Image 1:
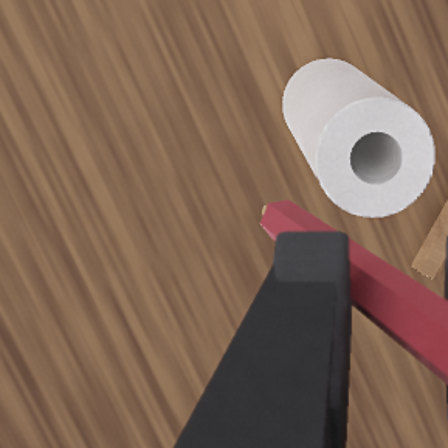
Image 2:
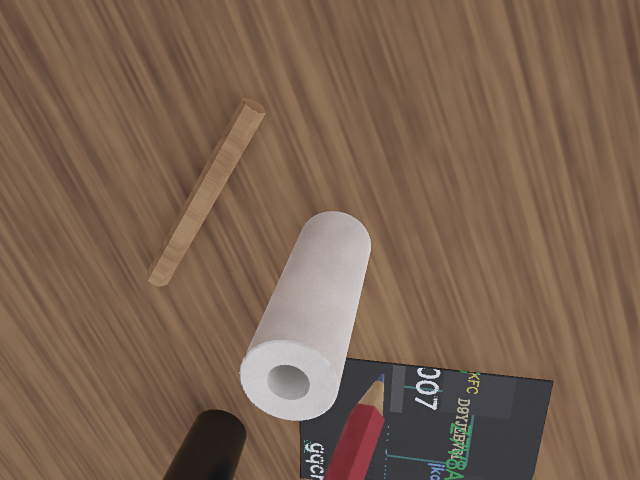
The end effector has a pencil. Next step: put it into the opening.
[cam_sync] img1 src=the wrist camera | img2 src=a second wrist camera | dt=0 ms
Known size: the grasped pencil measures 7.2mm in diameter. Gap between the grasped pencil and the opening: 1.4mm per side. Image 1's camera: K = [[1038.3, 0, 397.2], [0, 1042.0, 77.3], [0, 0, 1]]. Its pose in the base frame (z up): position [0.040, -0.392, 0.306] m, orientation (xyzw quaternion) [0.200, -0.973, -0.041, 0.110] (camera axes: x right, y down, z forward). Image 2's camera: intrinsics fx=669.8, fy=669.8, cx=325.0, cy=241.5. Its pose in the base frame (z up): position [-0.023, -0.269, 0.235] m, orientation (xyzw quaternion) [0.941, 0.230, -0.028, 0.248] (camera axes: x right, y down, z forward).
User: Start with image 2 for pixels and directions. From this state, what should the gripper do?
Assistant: Swing the pencil's tail end 8 deg to the right and 6 deg nearer to the camera, pivoting on its leading end. Move the pencil 19.7 mm to the left and 11.0 mm further from the camera. Then push it straight in.
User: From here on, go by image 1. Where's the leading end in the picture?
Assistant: (264, 207)
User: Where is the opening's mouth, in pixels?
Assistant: (376, 158)
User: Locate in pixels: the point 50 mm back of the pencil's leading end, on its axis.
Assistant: (346, 267)
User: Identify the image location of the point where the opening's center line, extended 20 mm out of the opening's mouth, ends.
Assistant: (397, 181)
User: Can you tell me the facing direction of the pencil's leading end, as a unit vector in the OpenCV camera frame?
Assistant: [-0.35, -0.05, 0.94]
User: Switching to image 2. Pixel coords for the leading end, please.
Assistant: (382, 374)
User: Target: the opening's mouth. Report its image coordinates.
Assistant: (288, 382)
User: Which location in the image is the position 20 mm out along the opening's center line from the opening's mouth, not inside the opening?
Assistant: (266, 446)
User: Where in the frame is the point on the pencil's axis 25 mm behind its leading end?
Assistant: (348, 464)
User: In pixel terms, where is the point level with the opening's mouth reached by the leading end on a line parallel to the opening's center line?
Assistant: (383, 366)
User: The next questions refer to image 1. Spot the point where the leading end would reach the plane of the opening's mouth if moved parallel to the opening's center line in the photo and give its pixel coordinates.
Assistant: (263, 203)
